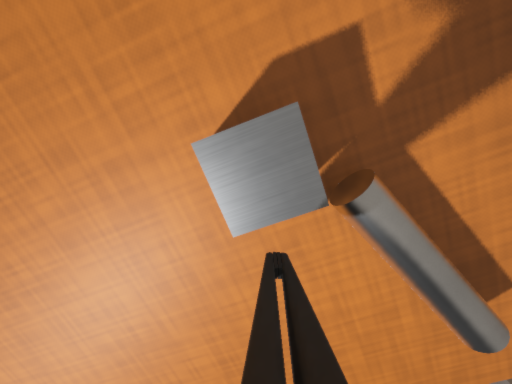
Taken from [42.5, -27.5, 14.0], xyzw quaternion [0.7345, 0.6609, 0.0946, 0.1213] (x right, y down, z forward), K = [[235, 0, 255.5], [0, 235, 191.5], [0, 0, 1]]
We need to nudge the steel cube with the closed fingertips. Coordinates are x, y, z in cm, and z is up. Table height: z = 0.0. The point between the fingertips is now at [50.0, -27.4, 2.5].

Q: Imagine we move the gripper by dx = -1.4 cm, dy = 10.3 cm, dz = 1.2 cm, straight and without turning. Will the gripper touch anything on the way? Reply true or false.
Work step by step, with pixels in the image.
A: Path of the gripper's tip: [276, 256] to [493, 227]
Height above the table: 2.5 cm to 3.7 cm
Nothing is in the way.
Answer: false

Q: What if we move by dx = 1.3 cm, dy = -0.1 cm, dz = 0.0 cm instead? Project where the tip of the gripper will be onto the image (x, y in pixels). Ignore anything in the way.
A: [277, 275]

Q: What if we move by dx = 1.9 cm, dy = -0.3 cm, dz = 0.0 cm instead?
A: [273, 284]

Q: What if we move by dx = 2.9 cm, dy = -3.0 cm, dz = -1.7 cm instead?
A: [234, 283]
